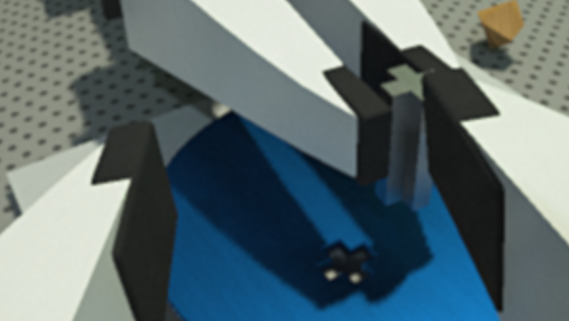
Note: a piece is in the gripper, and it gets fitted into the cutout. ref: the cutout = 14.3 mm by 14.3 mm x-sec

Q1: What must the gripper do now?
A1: Turn the piece 6° anticlockwise, as seen from its rear end. Move the piece 13.0 mm to the left and 4.6 mm nearer to the camera. Then guide it straight in.
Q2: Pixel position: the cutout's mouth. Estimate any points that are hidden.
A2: (347, 259)
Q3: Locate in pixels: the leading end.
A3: (405, 190)
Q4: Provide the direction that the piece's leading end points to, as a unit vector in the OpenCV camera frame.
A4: [0.05, 0.77, 0.64]
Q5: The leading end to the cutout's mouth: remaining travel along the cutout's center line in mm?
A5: 20.3 mm
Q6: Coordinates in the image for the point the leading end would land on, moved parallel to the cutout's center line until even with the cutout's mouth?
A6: (399, 250)
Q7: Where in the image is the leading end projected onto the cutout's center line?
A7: (349, 200)
